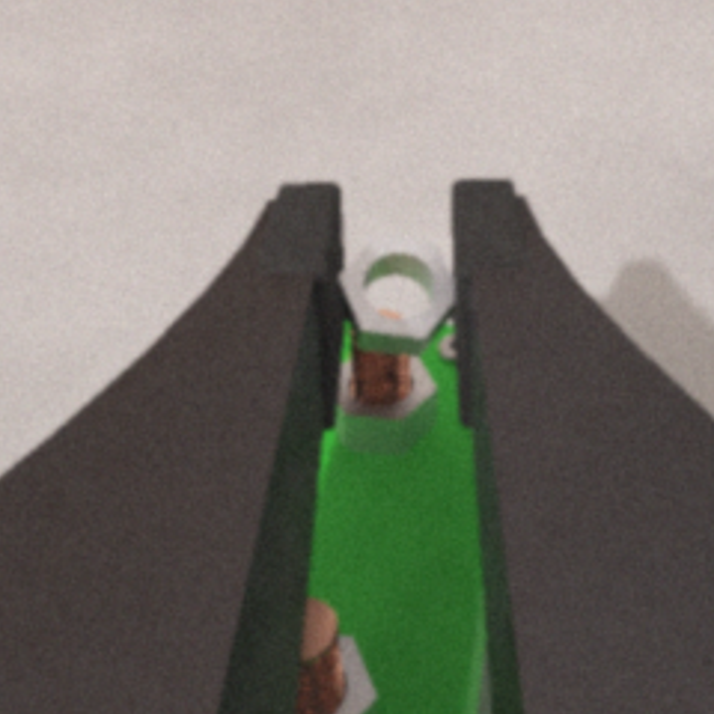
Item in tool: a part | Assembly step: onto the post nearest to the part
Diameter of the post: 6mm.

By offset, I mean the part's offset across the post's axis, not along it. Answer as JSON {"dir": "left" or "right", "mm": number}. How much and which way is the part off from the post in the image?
{"dir": "right", "mm": 1.7}
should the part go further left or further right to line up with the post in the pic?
further left
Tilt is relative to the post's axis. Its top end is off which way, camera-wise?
Toward the camera.
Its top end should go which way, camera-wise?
Away from the camera.
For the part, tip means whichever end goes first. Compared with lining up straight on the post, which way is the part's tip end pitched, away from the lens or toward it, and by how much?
Away from the lens, 27.9°
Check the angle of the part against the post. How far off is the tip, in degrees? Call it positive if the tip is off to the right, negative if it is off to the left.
-4.3°
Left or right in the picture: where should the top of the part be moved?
Left
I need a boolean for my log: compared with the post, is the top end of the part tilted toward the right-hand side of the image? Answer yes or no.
yes
